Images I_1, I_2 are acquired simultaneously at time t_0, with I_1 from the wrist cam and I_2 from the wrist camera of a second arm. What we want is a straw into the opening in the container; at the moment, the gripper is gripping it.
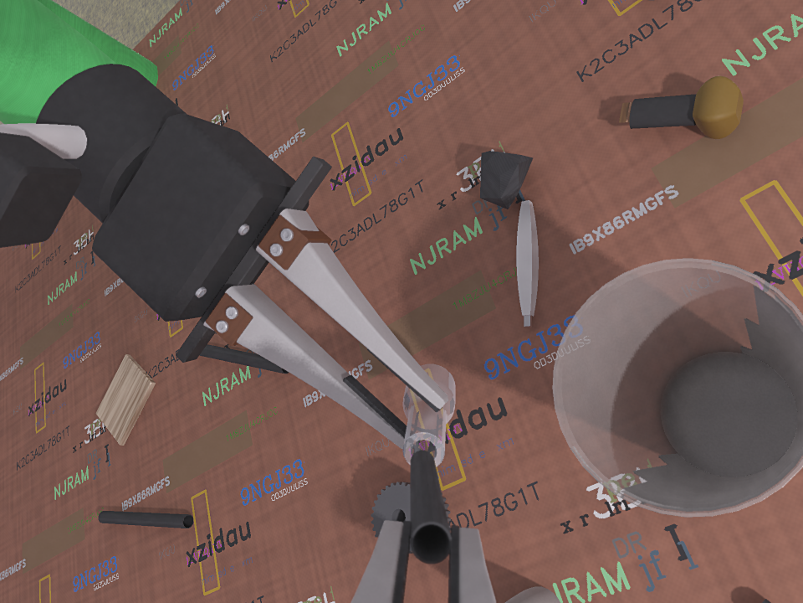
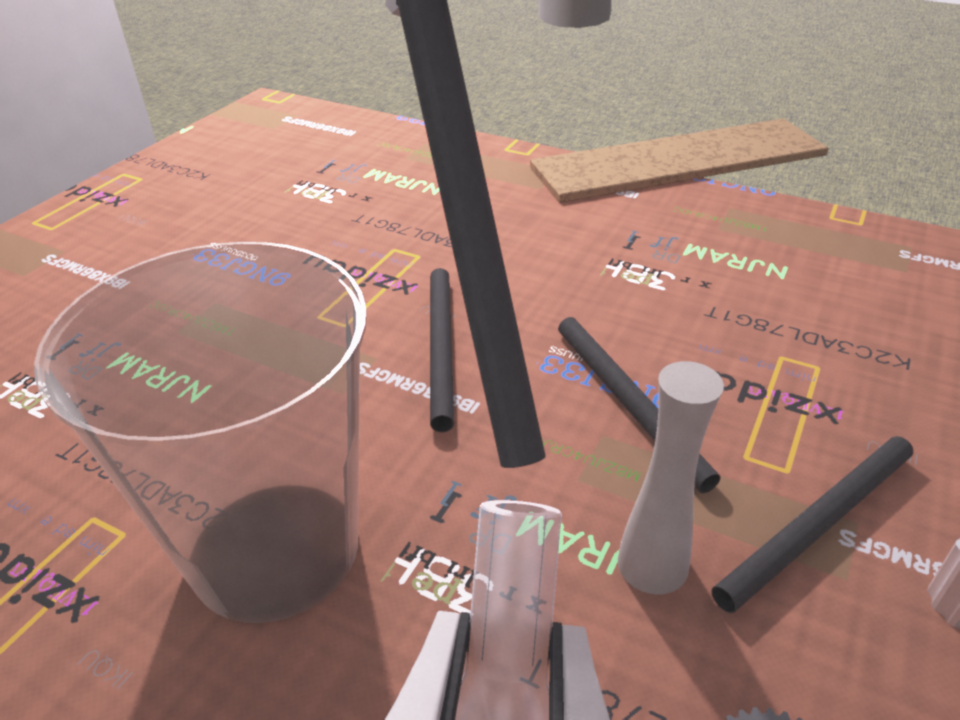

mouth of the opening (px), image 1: (423, 451)
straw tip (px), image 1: (422, 462)
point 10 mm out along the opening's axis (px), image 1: (422, 464)
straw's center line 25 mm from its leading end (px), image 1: (423, 476)
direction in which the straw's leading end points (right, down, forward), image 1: [0.01, 0.07, 1.00]
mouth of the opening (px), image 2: (520, 507)
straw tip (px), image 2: (523, 460)
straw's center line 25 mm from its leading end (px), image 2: (495, 336)
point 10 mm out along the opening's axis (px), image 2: (525, 456)
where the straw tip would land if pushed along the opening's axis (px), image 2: (518, 507)
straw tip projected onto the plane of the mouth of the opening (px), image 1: (423, 450)
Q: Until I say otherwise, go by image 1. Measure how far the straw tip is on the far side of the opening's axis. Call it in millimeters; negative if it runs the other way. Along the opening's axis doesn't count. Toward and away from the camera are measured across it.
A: -0.5
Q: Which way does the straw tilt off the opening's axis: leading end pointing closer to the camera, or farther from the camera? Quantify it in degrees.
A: 19° farther
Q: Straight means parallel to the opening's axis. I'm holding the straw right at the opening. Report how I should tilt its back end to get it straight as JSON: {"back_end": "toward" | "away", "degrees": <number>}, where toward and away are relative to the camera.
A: {"back_end": "away", "degrees": 19}
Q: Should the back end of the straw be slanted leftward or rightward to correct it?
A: It should be slanted leftward.
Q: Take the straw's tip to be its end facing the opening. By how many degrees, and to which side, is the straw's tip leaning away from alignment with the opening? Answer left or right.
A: 2 degrees, left
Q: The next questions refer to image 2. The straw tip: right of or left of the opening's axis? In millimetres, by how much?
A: 0.4 mm left
